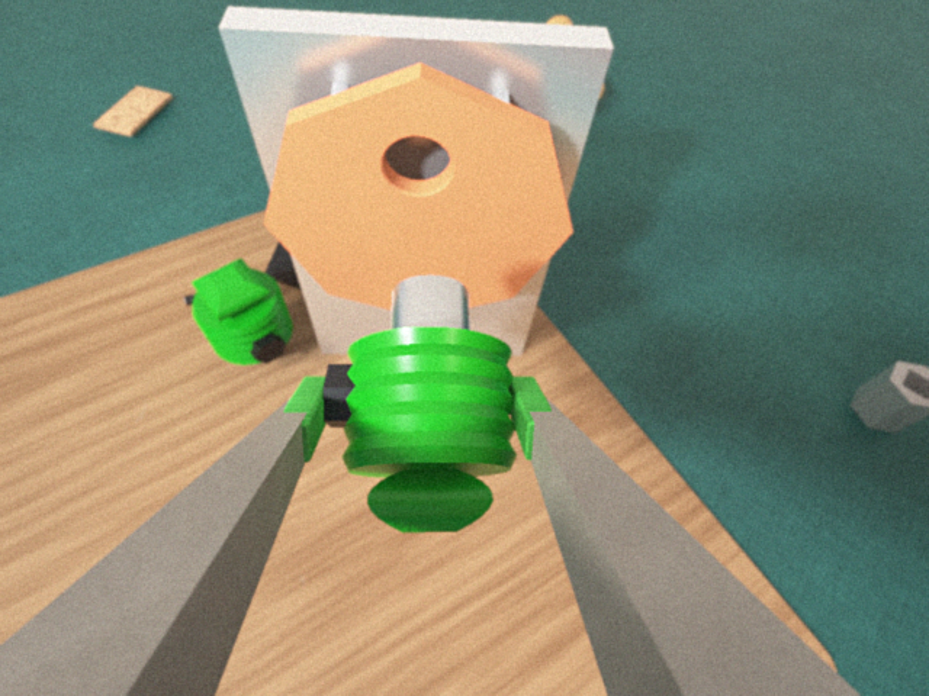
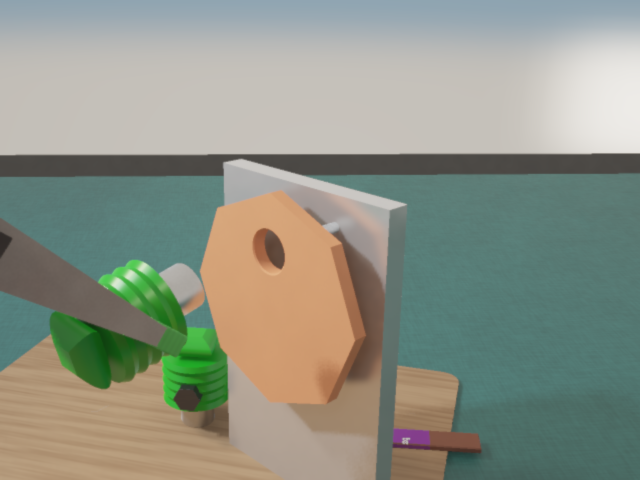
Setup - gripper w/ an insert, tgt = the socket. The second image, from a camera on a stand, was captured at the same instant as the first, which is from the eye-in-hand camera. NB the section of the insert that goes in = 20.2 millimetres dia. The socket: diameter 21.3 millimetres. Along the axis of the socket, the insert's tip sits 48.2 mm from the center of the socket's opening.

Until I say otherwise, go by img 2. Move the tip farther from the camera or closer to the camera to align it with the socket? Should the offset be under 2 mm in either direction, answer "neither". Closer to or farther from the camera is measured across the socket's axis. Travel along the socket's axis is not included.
farther
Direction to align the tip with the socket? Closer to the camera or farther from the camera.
farther
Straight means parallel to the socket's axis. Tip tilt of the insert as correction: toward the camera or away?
As correction, the tip should be tilted 6° away from the camera.
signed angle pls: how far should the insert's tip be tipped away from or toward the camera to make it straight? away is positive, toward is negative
+6°
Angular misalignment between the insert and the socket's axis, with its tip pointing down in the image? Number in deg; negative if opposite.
-12
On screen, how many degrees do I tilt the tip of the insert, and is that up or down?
12°, down
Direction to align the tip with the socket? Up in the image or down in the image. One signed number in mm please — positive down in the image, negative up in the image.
-2.8
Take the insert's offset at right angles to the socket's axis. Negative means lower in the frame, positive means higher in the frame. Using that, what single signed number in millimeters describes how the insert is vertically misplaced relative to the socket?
-2.8 mm
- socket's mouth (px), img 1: (417, 168)
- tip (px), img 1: (430, 291)
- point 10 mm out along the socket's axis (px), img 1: (417, 189)
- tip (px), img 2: (189, 283)
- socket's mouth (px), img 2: (268, 251)
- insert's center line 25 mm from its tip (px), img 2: (140, 313)
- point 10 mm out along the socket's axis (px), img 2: (252, 257)
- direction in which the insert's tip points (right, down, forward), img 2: [0.68, -0.43, 0.59]
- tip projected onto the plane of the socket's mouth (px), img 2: (274, 256)
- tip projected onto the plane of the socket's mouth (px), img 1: (431, 171)
